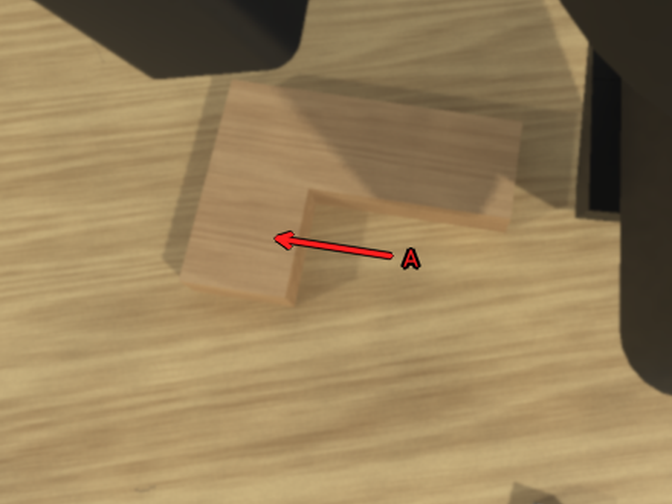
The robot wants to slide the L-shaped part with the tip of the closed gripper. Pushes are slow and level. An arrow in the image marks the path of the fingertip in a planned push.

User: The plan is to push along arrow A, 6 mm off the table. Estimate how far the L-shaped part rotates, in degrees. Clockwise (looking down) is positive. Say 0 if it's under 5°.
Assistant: 15
